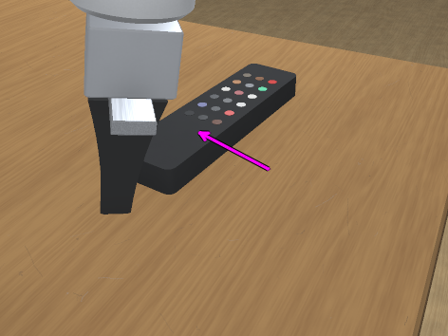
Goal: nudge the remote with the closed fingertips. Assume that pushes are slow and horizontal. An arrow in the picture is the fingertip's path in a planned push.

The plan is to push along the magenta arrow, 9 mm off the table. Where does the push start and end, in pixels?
From (268, 168) to (200, 132)

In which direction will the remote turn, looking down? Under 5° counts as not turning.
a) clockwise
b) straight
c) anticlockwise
a
